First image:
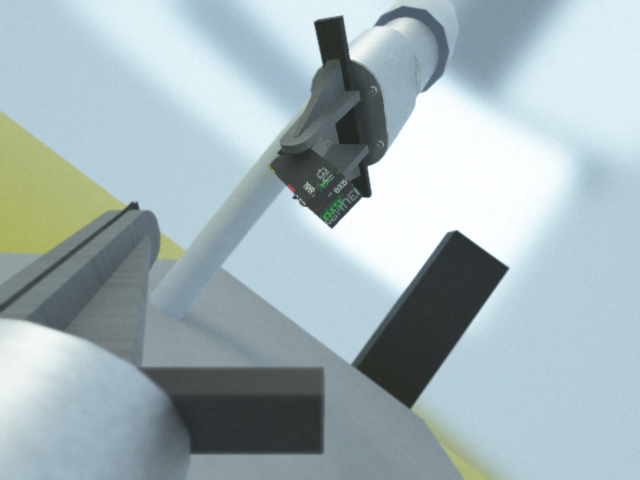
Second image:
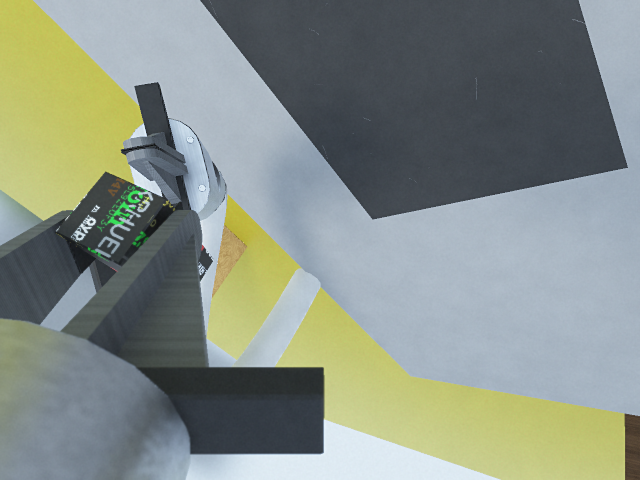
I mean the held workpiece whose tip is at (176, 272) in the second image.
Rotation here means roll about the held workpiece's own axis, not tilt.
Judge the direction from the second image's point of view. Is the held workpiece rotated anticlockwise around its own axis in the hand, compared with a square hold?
no
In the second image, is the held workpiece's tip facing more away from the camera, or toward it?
away
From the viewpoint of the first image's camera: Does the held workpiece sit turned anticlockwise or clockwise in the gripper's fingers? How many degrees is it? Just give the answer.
anticlockwise, 25 degrees
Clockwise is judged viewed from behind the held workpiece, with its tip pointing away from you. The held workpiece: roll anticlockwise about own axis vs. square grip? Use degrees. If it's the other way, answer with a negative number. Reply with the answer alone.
-25
